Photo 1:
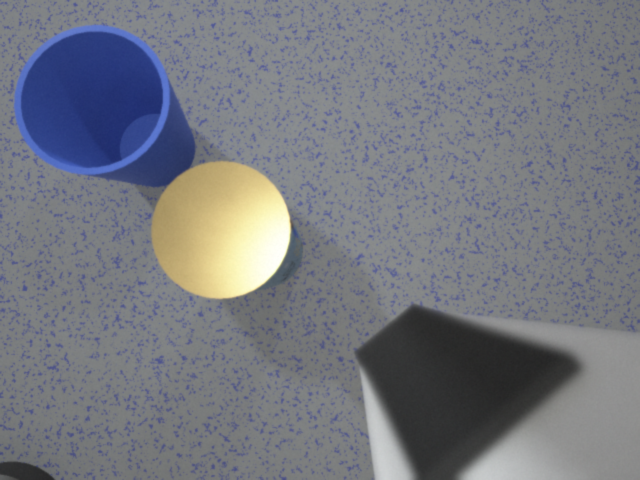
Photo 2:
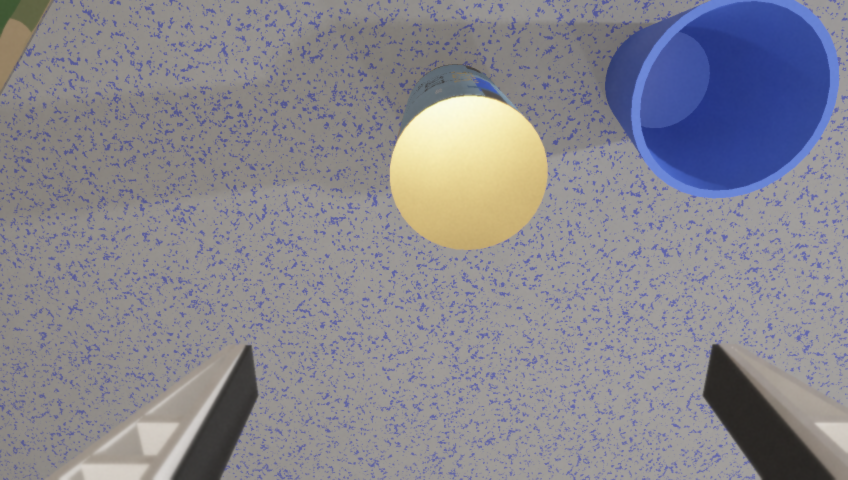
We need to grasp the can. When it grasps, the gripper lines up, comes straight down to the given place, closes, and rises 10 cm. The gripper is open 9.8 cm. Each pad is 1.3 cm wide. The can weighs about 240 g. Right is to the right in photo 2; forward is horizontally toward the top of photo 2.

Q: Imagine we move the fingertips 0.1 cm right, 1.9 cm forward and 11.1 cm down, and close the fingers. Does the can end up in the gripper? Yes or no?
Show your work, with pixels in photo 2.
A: Open fingertips: [334, 166] and [590, 164]
Their height above the table: 10.6 cm
Way in: clear.
The fingers overlap it by 2.8 cm from their tips.
Width at the pads: 5.2 cm
Once gripped, the pads press on it head-on.
Weight: about 240 g
Center of mass: [459, 137], 0.3 cm horizontally from the middle of where it's gripped
The pads can hold that.
Answer: Yes

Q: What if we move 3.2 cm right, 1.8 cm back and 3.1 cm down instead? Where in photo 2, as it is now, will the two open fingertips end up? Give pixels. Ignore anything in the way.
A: [408, 362] and [763, 362]

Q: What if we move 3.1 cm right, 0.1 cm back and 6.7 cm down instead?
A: [409, 256] and [713, 254]

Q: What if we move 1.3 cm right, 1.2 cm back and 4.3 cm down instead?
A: [344, 323] and [678, 322]

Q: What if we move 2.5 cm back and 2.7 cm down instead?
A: [292, 390] and [647, 390]

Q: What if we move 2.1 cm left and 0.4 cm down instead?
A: [166, 359] and [602, 358]

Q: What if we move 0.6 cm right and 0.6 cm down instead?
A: [290, 356] and [723, 355]

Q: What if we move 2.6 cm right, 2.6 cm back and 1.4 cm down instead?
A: [383, 425] and [769, 425]
